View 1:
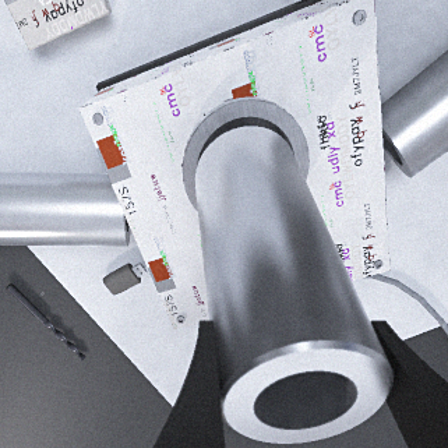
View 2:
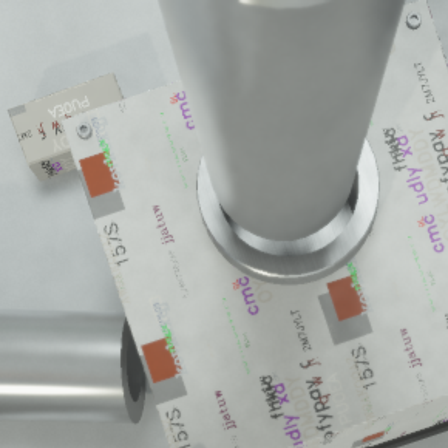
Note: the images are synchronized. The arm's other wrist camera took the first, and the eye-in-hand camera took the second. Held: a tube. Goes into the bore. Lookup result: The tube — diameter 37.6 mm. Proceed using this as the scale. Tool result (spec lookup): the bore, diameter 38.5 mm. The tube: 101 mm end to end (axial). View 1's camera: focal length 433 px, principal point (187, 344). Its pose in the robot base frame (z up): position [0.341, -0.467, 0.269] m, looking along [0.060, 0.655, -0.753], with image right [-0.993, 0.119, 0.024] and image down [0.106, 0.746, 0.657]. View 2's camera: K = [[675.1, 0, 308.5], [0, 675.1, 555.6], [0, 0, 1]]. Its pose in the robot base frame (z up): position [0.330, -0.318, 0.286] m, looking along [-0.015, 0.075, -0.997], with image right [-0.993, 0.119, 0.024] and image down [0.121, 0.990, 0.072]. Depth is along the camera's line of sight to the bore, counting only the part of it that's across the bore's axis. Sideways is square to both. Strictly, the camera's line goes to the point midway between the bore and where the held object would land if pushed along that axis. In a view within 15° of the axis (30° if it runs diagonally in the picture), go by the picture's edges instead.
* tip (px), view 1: (245, 178)
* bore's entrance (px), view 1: (245, 171)
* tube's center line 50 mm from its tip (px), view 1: (266, 260)
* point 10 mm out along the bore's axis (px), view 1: (248, 179)
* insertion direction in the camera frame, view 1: [0.00, -0.60, 0.80]
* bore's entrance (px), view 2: (288, 184)
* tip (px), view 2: (282, 162)
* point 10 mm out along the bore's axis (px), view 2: (286, 163)
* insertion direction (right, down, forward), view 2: [0.00, 0.00, 1.00]
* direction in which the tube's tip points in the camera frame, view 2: [-0.04, -0.19, 0.98]
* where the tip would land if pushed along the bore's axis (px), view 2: (283, 184)
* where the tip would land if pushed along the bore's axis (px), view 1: (242, 171)
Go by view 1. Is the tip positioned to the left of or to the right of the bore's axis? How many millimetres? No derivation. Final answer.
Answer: left, 1.0 mm
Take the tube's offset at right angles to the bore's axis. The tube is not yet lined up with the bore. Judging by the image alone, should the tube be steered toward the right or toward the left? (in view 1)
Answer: Toward the right
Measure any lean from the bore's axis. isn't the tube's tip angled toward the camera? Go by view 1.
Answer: yes
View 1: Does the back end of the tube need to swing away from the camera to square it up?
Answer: No
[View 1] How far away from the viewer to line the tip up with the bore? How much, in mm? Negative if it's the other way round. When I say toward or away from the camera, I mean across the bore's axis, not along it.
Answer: +0.7
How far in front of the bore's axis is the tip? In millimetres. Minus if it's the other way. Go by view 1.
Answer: +0.7
